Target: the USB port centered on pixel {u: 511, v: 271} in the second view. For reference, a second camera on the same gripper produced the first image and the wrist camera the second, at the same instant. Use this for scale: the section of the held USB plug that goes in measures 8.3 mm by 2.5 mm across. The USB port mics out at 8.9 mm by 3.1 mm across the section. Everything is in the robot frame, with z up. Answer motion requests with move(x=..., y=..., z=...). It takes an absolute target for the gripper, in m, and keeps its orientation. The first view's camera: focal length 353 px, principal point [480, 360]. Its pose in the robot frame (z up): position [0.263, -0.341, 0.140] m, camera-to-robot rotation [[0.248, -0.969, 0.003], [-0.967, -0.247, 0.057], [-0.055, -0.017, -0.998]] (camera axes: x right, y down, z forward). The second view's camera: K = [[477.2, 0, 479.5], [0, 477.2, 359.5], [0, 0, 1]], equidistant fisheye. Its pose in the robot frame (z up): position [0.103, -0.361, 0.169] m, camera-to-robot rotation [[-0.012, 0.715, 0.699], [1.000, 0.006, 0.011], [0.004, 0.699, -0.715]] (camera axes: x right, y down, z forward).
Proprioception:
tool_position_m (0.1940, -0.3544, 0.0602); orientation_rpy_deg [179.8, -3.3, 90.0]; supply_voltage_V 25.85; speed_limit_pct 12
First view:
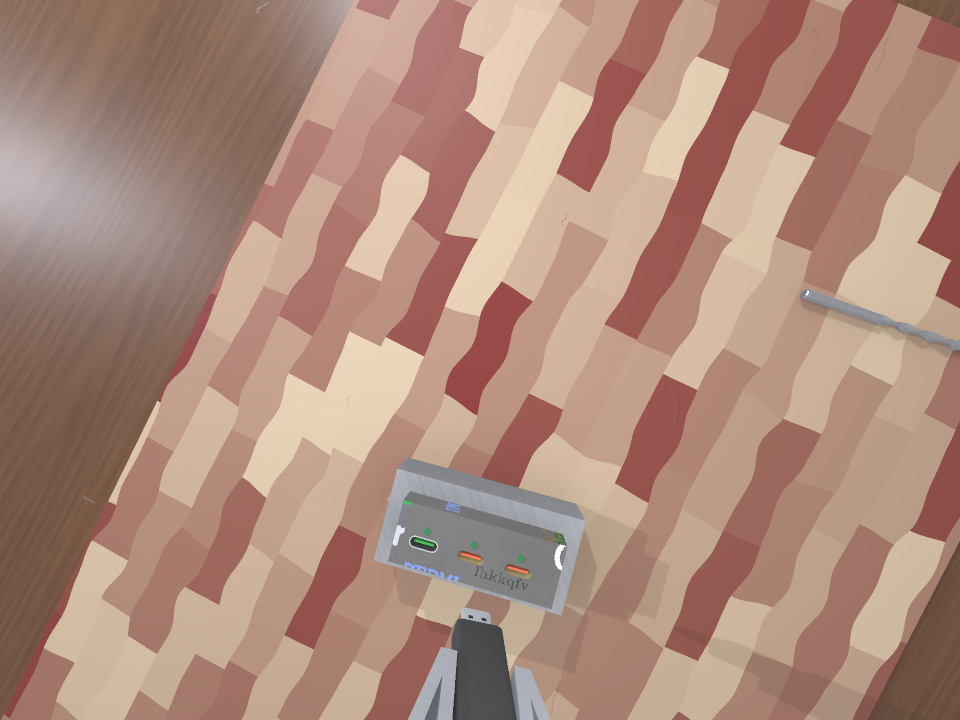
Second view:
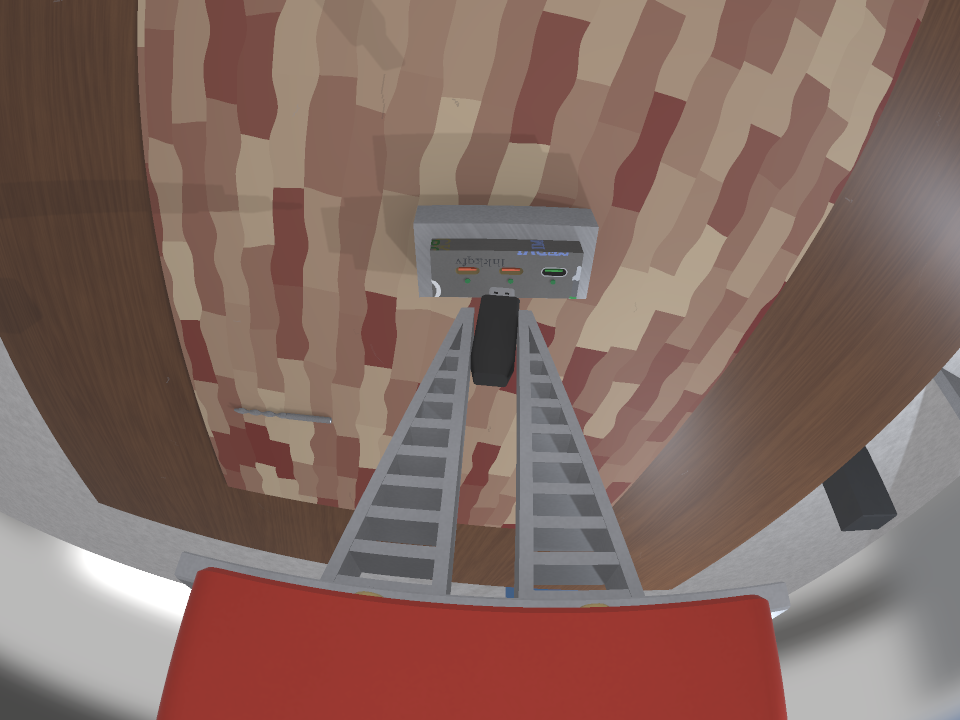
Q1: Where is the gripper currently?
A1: (0.1940, -0.3544, 0.0602)
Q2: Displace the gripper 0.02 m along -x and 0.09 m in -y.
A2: move(x=0.1740, y=-0.4444, z=0.0602)
